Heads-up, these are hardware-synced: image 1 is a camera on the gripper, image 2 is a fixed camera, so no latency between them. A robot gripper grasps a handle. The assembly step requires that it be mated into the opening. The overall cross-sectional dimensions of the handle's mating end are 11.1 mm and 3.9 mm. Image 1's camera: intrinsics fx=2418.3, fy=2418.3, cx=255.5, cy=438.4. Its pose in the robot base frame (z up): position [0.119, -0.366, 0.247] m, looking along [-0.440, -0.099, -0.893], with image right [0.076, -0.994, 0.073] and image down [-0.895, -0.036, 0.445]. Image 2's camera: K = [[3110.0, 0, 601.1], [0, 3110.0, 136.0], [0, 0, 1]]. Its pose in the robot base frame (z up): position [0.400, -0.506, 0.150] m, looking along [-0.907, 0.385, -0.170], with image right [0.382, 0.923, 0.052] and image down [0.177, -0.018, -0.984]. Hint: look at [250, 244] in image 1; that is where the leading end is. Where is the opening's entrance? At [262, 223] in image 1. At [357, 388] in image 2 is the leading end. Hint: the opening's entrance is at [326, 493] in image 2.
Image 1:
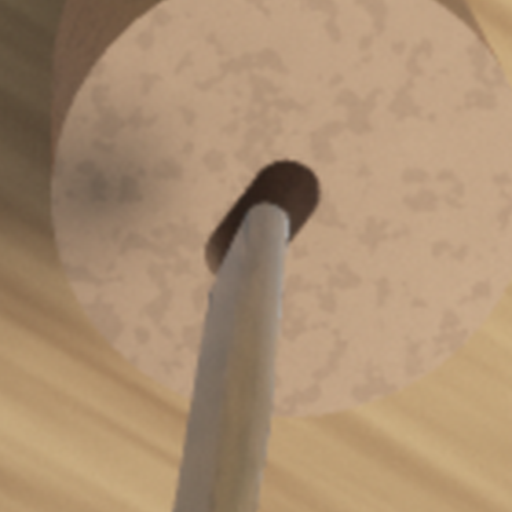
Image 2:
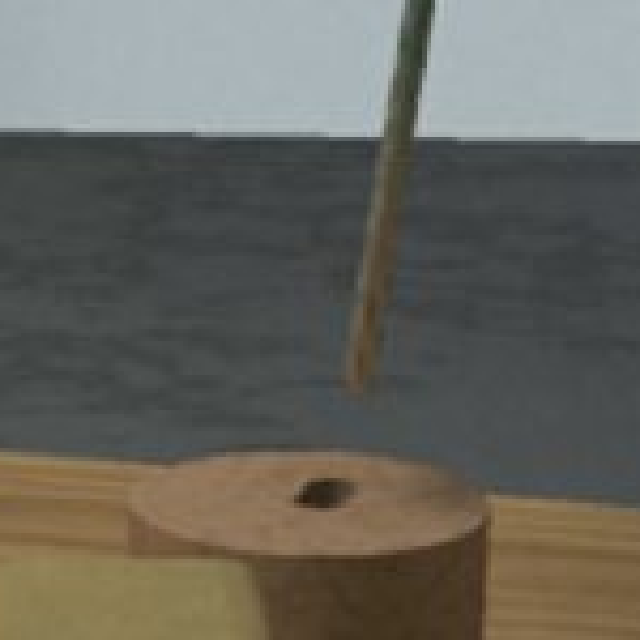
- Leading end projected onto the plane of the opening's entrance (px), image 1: [239, 186]
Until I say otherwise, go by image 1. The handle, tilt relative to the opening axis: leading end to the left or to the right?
Right
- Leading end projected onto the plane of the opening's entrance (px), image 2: [352, 500]
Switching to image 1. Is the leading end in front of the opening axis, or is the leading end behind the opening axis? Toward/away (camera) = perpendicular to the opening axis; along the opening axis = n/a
In front
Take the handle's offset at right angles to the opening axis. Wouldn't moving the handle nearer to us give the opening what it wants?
No
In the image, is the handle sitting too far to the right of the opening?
No
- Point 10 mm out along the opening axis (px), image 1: [270, 264]
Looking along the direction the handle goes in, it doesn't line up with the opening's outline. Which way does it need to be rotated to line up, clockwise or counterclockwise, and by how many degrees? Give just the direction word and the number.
clockwise 11
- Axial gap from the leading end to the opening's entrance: 14 mm
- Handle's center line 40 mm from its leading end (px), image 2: [408, 74]
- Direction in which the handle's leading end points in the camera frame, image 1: [0.04, -0.42, 0.91]
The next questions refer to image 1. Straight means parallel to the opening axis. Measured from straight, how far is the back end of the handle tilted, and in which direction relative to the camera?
3°, toward the camera
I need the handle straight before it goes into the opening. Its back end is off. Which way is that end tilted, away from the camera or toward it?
Toward the camera.
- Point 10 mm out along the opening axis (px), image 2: [328, 416]
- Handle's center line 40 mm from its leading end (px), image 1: [225, 437]
